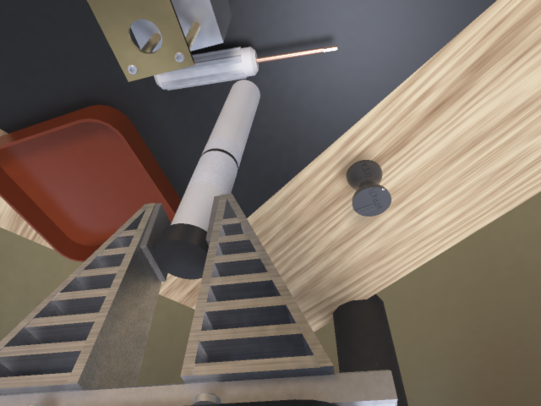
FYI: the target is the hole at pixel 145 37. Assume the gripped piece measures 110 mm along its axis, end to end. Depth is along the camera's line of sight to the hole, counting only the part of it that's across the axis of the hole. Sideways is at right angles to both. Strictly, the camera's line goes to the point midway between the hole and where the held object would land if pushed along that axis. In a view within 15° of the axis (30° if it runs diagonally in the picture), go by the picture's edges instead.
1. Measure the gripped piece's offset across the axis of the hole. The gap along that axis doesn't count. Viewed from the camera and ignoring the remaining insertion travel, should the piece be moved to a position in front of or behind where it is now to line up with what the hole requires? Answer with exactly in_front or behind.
in_front
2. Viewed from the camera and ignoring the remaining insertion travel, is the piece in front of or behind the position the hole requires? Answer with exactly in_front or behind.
behind
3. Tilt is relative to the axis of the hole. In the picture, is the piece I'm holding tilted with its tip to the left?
No
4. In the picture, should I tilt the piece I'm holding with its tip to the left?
Yes
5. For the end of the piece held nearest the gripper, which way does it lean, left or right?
left
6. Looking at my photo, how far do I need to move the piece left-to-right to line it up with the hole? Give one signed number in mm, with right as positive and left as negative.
-53.4 mm
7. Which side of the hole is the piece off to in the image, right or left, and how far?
Right, 53.4 mm
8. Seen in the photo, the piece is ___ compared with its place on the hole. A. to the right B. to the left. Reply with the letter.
A
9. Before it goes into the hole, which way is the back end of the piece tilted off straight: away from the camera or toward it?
The back end is tilted 4° away from the camera.
